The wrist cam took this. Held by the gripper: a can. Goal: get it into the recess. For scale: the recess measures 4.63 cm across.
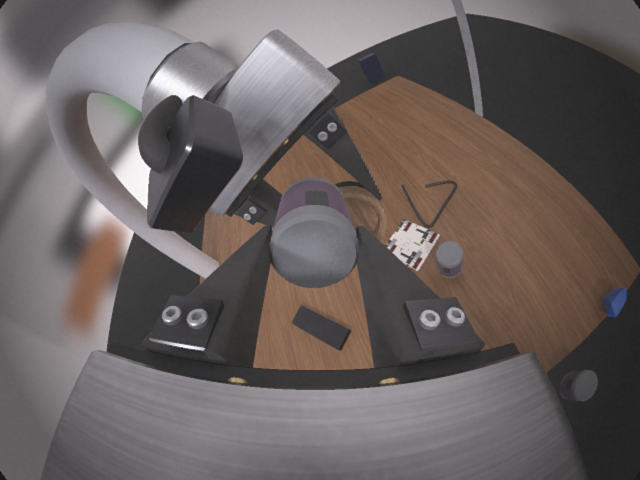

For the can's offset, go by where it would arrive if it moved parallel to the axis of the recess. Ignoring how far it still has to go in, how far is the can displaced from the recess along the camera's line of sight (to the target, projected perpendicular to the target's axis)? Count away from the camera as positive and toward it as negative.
-27.2 mm
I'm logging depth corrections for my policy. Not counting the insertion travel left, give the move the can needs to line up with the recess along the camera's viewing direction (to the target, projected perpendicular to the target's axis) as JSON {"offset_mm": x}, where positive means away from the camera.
{"offset_mm": 27.2}
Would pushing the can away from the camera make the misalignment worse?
No
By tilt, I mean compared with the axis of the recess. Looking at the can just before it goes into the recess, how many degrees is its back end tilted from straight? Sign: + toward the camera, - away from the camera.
+3°
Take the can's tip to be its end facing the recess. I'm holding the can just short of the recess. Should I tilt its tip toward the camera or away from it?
Toward the camera.
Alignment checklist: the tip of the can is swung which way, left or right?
left
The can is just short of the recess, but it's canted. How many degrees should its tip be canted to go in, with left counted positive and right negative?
-5°
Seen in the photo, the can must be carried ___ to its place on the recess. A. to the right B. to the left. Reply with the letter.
A
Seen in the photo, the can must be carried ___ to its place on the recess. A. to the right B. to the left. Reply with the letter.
A
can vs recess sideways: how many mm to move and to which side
26.6 mm, right
